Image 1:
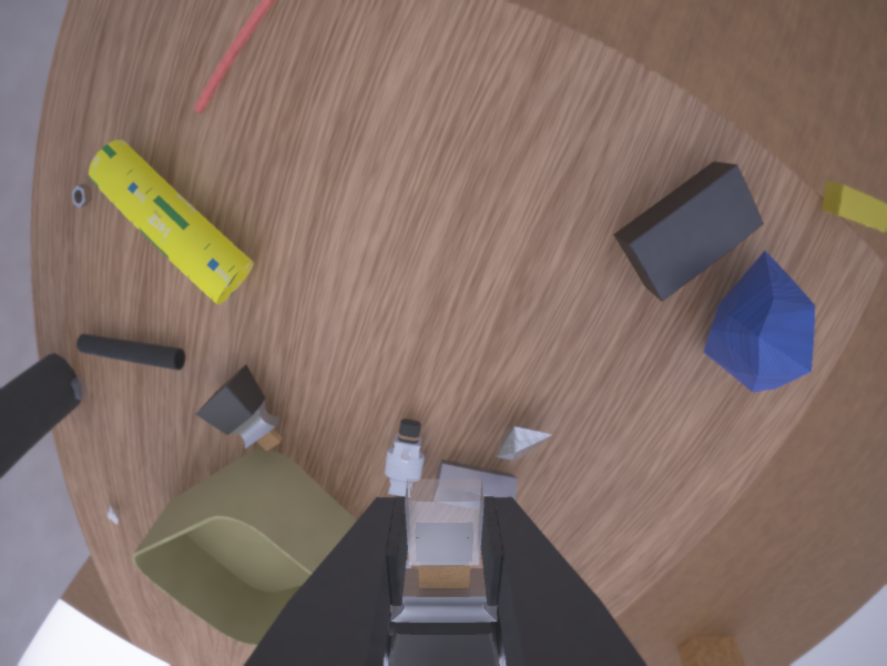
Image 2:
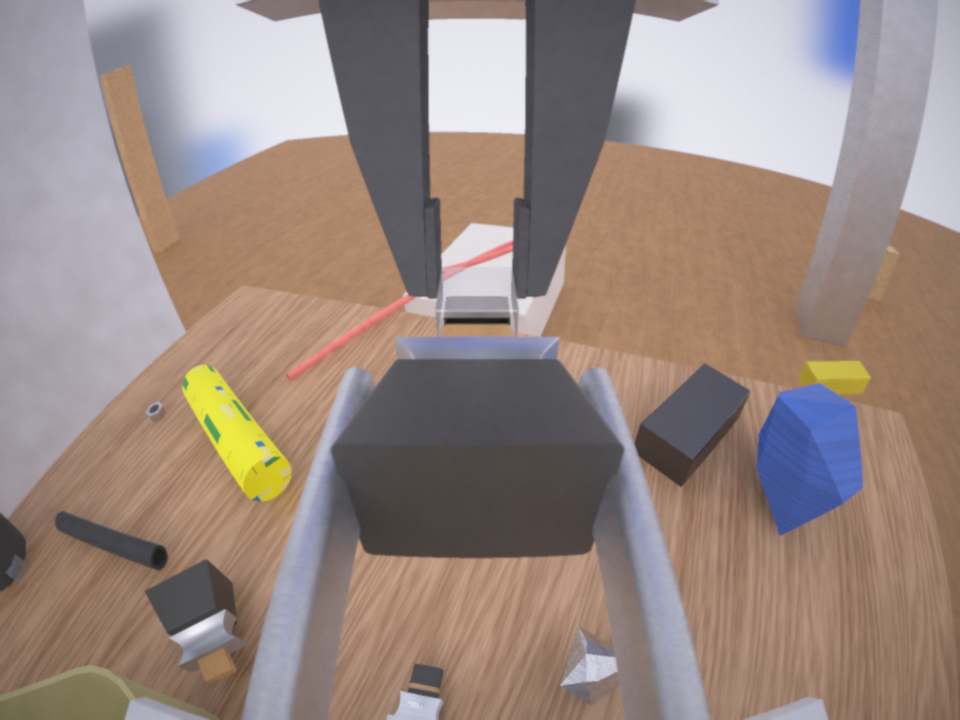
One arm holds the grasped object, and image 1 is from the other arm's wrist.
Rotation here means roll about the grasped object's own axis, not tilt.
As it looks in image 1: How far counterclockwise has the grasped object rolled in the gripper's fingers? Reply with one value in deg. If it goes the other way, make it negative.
0
